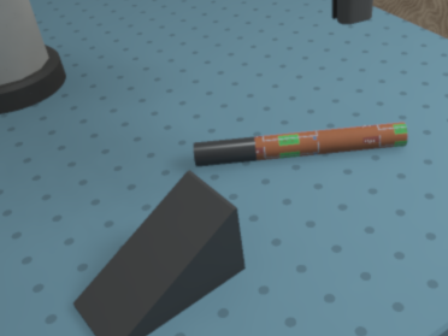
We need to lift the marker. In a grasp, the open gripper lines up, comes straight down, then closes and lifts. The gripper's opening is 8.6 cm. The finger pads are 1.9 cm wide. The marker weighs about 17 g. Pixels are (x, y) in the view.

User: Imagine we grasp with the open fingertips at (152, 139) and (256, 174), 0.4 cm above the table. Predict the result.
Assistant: A finger catches its edge, and pushes it aside.
